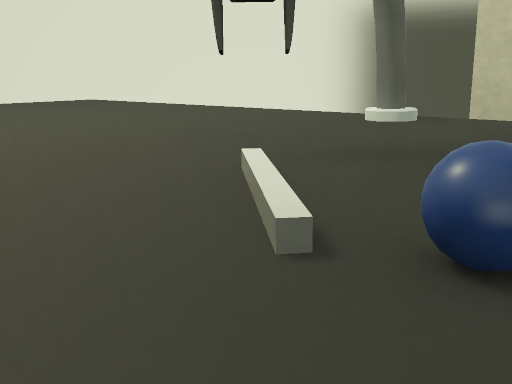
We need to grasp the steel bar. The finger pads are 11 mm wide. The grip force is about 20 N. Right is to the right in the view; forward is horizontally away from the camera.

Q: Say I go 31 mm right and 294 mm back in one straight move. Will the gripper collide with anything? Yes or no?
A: No
